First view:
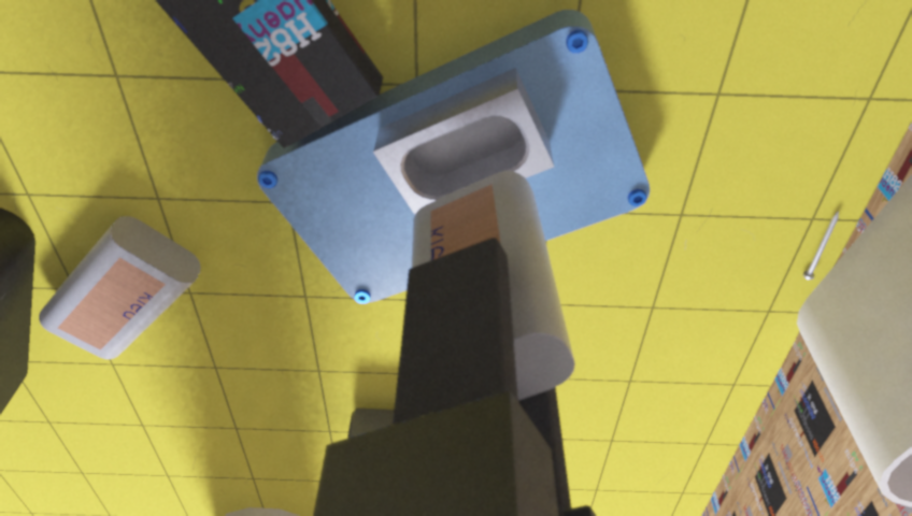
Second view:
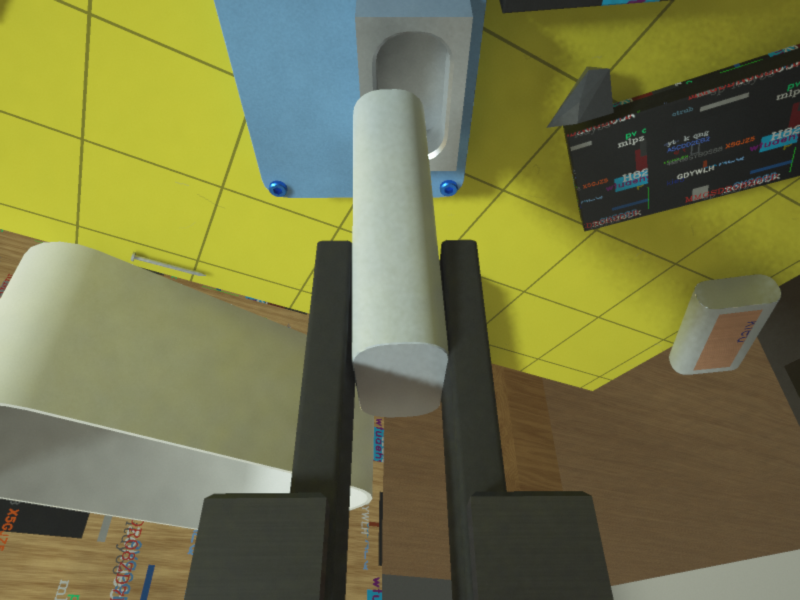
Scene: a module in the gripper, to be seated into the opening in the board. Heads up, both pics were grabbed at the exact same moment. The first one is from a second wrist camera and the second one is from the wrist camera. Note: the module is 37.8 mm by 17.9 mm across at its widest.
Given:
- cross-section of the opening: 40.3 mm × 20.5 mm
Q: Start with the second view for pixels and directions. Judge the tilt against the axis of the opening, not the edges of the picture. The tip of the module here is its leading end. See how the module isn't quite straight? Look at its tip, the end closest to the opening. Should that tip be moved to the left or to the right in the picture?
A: Right
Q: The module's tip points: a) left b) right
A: a
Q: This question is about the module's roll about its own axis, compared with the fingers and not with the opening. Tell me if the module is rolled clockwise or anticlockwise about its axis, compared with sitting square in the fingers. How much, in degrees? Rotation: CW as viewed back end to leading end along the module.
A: 0 degrees
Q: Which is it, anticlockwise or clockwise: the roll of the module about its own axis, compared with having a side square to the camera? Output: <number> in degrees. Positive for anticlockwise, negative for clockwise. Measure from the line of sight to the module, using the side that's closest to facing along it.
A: -1
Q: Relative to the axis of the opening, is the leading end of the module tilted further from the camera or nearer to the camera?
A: Nearer
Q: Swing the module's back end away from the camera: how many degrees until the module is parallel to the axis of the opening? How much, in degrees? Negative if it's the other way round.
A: -5
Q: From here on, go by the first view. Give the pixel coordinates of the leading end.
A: [473, 211]
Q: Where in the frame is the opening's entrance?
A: [464, 159]
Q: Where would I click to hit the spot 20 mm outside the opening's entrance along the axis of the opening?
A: [463, 195]
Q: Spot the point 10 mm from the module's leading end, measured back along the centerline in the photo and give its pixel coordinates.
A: [475, 230]
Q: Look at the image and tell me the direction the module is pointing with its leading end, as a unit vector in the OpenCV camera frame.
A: [-0.03, -0.60, 0.80]
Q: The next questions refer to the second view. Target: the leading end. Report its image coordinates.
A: [389, 148]
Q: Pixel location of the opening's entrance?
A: [412, 103]
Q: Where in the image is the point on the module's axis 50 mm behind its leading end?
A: [396, 307]
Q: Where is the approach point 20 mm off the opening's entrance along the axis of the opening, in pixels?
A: [413, 147]
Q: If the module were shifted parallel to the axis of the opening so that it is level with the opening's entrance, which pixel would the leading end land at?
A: [389, 104]
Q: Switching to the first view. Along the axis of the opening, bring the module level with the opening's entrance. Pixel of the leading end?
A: [473, 174]
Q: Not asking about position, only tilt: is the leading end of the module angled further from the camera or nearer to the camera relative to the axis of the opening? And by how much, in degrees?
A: Further, 4 degrees
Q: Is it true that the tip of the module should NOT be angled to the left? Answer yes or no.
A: yes
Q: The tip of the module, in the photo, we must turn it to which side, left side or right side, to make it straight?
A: right
